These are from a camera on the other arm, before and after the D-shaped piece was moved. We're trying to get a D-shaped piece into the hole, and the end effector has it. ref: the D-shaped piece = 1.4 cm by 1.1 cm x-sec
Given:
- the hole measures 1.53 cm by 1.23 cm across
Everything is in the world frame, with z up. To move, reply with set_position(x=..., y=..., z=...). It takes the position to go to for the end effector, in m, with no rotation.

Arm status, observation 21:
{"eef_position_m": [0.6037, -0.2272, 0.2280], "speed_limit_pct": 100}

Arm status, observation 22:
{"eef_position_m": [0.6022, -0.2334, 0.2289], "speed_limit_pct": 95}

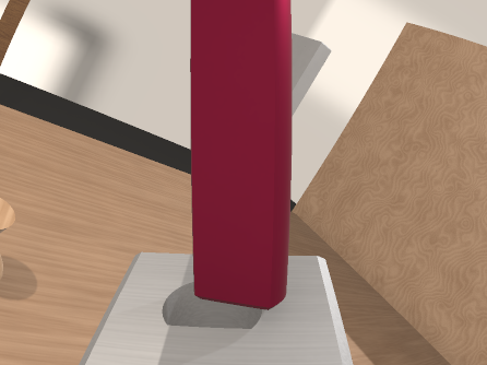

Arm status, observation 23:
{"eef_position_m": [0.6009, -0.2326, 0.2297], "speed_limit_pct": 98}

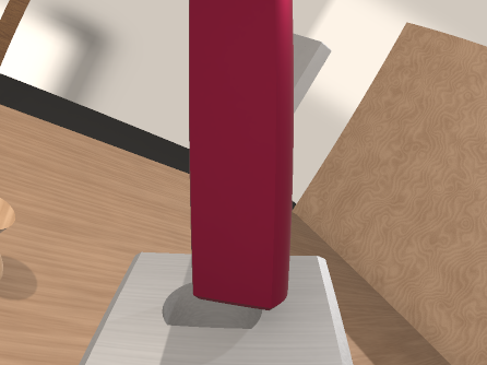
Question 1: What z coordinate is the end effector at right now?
0.2297 m

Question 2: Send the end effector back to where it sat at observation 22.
set_position(x=0.6022, y=-0.2334, z=0.2289)

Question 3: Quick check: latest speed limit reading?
98%
